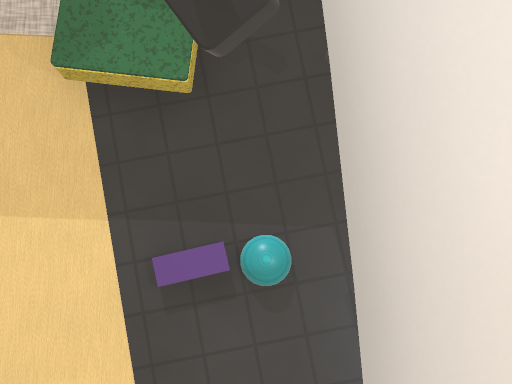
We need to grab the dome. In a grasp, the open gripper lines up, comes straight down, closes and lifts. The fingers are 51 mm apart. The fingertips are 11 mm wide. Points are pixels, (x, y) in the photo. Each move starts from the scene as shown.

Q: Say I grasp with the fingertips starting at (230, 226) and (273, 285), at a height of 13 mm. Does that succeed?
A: No.

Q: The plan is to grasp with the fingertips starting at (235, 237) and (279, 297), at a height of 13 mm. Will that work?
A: No
